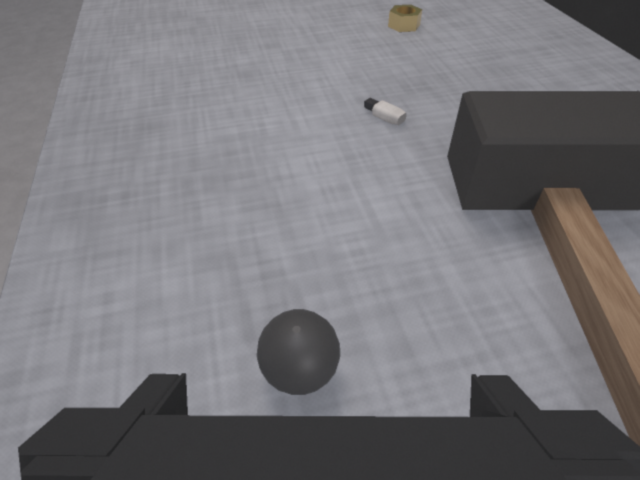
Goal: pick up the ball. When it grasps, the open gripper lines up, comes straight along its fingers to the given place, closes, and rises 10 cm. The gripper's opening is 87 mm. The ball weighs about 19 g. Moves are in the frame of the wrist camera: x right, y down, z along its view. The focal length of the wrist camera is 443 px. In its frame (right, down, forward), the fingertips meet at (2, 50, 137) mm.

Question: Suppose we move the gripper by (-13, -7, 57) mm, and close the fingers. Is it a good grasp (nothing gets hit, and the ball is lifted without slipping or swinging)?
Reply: No

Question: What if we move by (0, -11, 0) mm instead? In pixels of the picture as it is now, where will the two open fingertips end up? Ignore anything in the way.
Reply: (187, 365) and (469, 366)

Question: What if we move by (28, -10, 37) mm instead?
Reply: (287, 342) and (509, 342)

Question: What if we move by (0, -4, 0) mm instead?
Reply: (187, 388) and (469, 389)

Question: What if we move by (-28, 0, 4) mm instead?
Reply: (103, 396) and (377, 398)

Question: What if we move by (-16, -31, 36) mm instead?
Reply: (175, 287) and (398, 287)

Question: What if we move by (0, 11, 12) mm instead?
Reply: (198, 422) and (458, 423)

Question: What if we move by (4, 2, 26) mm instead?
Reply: (220, 381) and (457, 382)
